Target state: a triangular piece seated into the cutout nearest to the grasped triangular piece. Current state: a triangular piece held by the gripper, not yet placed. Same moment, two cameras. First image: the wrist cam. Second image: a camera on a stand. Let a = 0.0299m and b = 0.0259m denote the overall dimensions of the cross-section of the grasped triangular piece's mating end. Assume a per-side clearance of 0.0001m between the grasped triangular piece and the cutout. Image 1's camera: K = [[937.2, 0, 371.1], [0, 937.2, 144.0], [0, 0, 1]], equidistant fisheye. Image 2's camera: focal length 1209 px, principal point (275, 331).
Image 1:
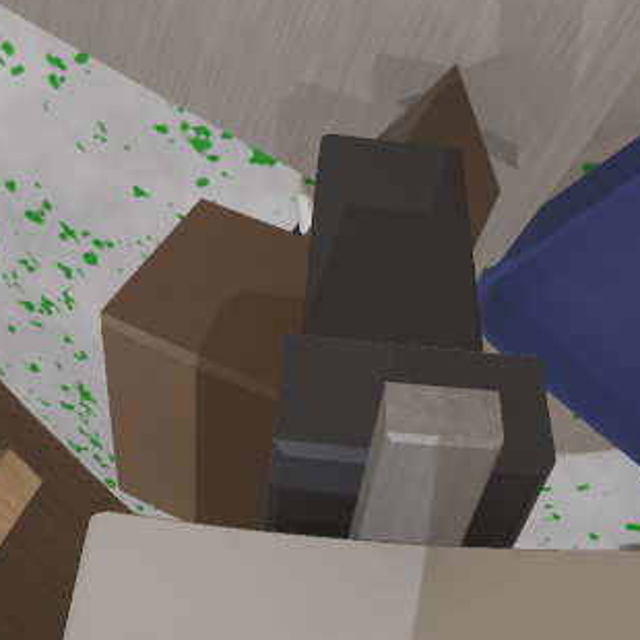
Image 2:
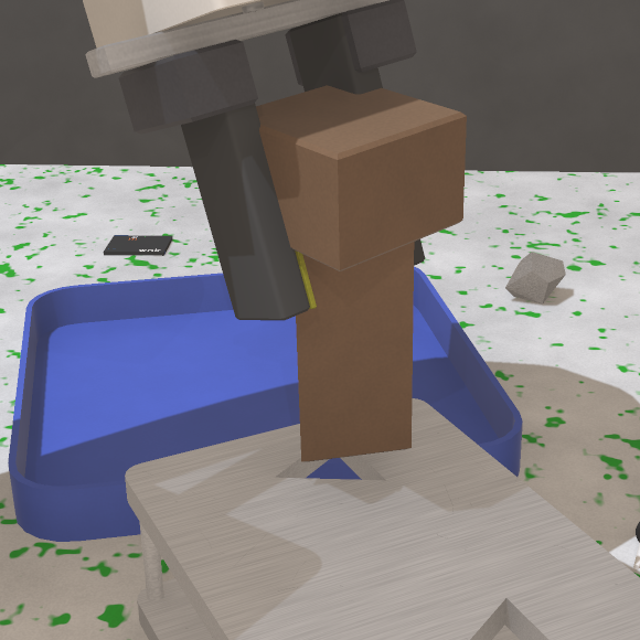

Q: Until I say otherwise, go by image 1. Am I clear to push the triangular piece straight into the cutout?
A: Not yet. Swing the triangular piece's rear end 3 degrees to the right and 2 degrees away from the viewer, pivoting on its tip. Turn it 15 degrees clockwise, as seen from its rear end. Move the triangular piece 0.4 cm to the right and 0.3 cm toward the viewer. Then guide it straight in.
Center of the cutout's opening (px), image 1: (474, 108)
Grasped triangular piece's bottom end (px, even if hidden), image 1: (442, 133)
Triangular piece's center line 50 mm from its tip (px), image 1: (351, 282)
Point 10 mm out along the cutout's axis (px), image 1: (462, 134)
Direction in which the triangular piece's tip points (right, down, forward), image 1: [0.36, -0.50, 0.79]
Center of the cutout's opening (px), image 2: (332, 462)
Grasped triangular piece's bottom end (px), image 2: (349, 439)
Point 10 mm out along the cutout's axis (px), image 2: (331, 430)
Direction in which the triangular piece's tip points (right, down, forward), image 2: [0.04, 0.88, 0.48]
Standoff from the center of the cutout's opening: 0.8 cm
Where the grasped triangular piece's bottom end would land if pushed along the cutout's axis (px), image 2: (350, 465)
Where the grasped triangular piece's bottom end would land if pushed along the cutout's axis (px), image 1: (451, 112)
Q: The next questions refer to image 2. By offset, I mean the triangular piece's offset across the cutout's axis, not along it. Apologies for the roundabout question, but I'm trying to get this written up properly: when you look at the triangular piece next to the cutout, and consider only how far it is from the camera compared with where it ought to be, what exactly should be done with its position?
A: Move it farther from the camera
